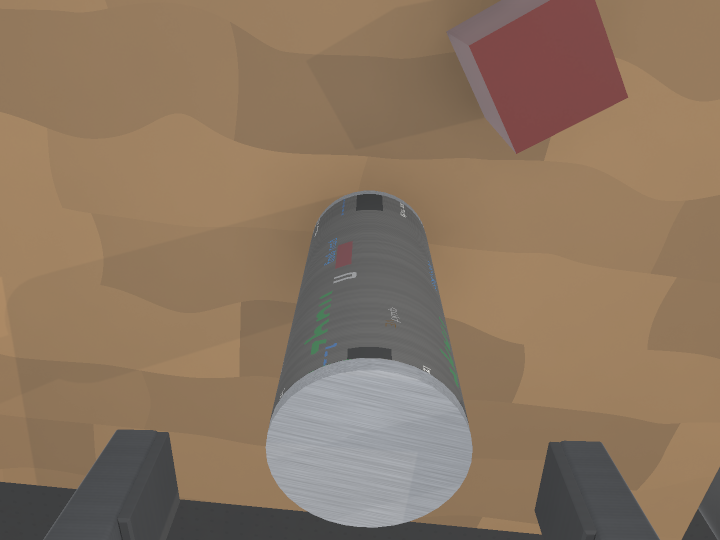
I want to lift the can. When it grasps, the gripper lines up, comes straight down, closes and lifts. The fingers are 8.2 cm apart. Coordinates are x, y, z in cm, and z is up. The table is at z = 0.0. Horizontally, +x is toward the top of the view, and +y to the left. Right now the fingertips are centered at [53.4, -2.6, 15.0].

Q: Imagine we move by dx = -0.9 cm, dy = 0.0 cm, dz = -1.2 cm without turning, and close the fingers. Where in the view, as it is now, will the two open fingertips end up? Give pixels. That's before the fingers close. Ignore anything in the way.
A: [193, 458] and [521, 466]

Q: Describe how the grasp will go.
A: The fingers miss it, and close on air.

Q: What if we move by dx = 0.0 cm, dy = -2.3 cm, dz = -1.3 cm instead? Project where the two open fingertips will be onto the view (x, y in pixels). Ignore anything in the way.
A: [285, 427] and [620, 435]

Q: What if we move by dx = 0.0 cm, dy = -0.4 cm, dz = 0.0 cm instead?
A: [194, 467] and [559, 476]
